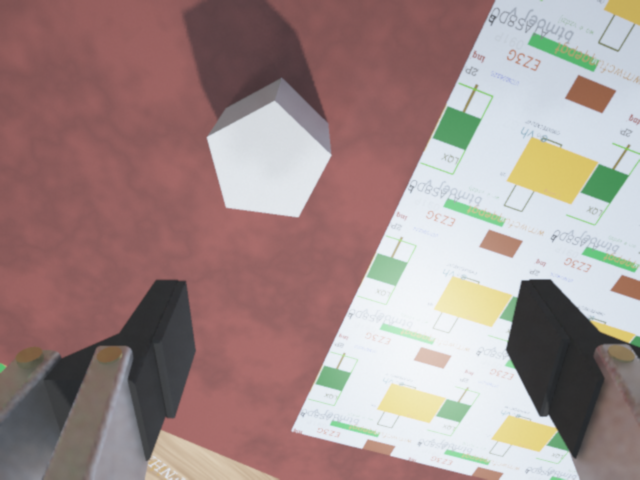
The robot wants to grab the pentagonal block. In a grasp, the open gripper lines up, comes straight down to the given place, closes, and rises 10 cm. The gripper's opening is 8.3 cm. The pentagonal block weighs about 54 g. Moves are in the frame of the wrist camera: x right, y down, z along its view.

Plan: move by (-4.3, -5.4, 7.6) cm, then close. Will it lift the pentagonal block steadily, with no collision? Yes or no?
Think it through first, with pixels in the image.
Open fingertips: (132, 155) and (335, 155)
Their height above the table: 2.3 cm
Way in: clear.
The fingers overlap it by 2.1 cm from their tips.
Width at the pads: 4.4 cm
Once gripped, the pads press on it head-on.
Weight: about 54 g
Center of mass: (272, 147), 0.3 cm horizontally from the middle of where it's gripped
The pads can hold that.
Answer: Yes

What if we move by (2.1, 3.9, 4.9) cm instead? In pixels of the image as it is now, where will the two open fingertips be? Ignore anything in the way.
(285, 404) and (518, 403)

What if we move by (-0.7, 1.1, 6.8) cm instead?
(218, 317) and (429, 317)

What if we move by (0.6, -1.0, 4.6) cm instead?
(242, 268) and (479, 268)

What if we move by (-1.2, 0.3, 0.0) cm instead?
(144, 327) and (465, 326)

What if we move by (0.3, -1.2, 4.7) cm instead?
(233, 263) and (469, 263)

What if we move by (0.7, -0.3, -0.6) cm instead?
(215, 309) and (551, 308)

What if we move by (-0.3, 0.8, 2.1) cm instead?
(200, 332) and (477, 331)

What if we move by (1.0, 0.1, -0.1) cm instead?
(229, 320) and (553, 319)
